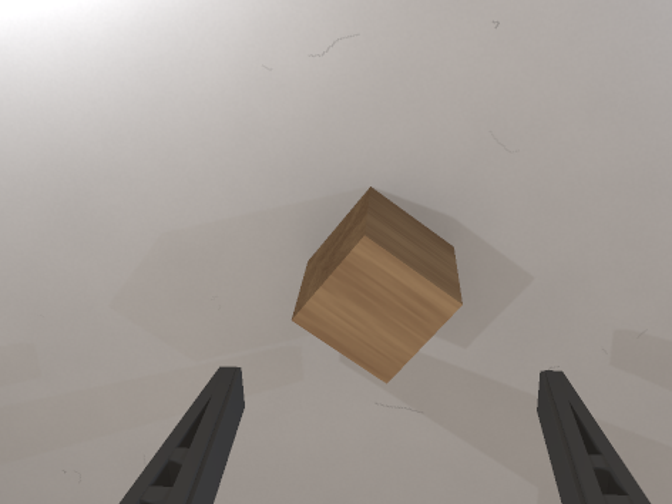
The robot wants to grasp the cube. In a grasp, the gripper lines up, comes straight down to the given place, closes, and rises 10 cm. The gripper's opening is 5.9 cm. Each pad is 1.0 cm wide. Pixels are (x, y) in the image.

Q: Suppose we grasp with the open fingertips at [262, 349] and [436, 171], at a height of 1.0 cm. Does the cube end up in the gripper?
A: Yes.
